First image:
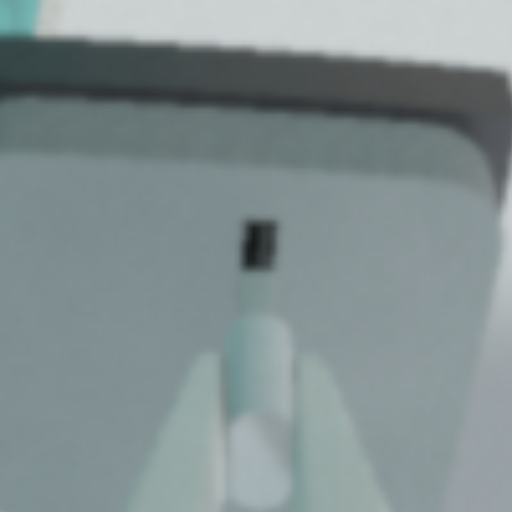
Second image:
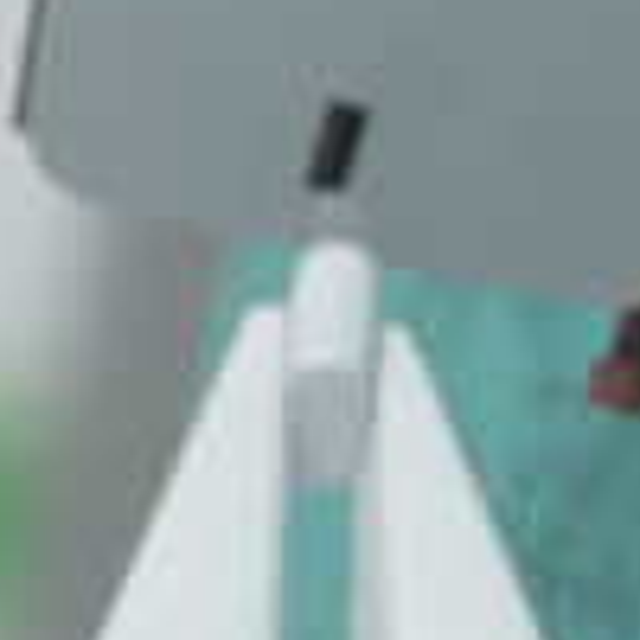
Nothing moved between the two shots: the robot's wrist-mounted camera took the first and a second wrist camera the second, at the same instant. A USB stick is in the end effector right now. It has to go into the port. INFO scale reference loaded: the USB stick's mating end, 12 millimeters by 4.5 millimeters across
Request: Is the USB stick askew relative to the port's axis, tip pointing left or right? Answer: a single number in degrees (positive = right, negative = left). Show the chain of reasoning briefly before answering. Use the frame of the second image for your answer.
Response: Tip at (334, 238)
20 mm back along its center line: (325, 363)
If it were straight, that would be at (332, 364)
The difference has a component of 7.4 px left
At about 10.44 px/mm, that's 7.4 / 10.44 = 0.7 mm
Its rear end leans asin(0.7 / 20) = 2° that way, so its tip points right
Final answer: 2

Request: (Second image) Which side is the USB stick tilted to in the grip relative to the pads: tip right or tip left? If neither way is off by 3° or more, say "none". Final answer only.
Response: none

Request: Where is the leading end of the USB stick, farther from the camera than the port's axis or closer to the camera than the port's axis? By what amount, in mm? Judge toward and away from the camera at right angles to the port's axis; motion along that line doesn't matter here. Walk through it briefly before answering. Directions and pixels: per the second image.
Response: The second image: tip at (334, 238), port at (337, 149)
The first image: tip at (255, 306), port at (258, 255)
Let g be the gap along the axis, d the offset away from the second image's camera, and s the offset to the right in the second image
s ≈ -0.2 mm
In the second image it looks 9.5 mm out along the axis: 0.56 g + 0.83 d = 9.5
In the first image it looks 6.8 mm out along the axis: 0.59 g - 0.8 d + 0.15 s = 6.8
Solving: g = 14.2 mm, d = 1.9 mm
Final answer: 1.9 mm farther

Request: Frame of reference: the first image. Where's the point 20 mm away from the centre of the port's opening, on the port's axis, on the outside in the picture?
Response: (255, 345)

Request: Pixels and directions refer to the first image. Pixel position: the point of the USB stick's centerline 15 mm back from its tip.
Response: (257, 381)

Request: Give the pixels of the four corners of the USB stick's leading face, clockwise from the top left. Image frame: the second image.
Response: (323, 189), (366, 197), (344, 286), (303, 278)

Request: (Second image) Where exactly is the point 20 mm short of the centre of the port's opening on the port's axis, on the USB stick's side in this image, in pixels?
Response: (335, 258)

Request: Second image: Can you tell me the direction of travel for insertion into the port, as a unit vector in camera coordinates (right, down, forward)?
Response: [-0.02, -0.64, 0.77]

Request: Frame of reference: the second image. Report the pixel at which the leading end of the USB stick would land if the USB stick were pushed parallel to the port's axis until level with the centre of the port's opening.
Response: (335, 162)

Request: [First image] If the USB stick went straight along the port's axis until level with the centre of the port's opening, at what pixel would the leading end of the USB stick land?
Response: (257, 244)
